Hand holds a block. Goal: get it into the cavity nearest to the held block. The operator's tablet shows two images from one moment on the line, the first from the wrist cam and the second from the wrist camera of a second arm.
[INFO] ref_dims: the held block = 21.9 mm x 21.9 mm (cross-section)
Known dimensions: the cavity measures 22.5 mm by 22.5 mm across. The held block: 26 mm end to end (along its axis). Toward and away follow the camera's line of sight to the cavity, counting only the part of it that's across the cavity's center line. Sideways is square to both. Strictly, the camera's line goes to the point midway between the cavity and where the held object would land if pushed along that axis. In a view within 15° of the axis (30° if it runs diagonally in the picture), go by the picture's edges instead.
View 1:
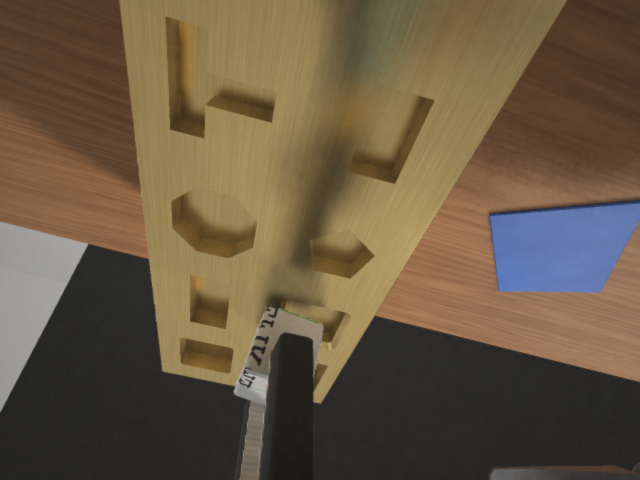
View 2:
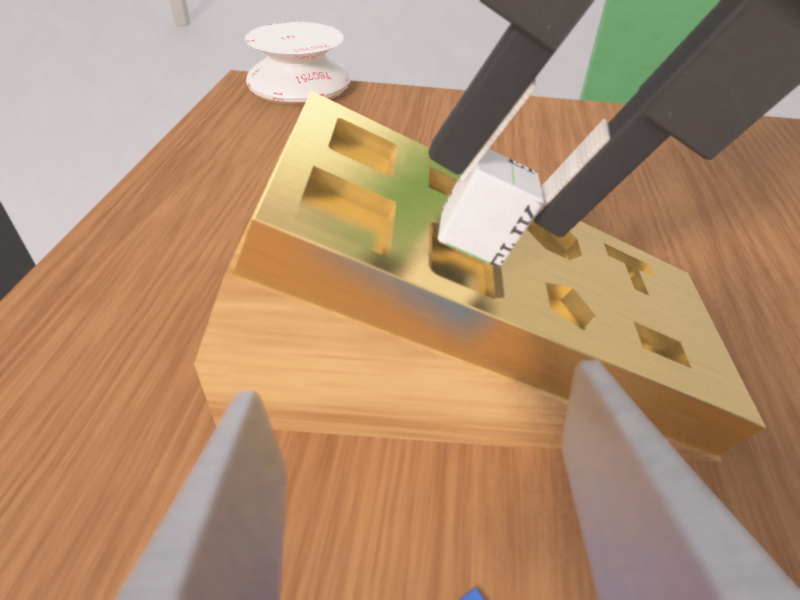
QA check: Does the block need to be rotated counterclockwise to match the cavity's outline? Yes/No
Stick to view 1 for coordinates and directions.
Yes
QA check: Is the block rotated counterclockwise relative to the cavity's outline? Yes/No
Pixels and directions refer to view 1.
No
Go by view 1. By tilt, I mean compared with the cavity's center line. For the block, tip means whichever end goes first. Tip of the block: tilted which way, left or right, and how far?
6° to the right
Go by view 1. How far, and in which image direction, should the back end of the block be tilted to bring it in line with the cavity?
6° to the right
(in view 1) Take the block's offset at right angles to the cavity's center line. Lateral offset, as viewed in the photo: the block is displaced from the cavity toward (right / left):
Left
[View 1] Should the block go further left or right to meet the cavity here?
right
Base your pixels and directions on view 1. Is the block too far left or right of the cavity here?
left
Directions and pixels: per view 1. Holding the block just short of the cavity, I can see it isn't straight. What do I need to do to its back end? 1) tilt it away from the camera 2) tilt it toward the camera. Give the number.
2
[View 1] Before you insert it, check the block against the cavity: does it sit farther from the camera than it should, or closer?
Closer
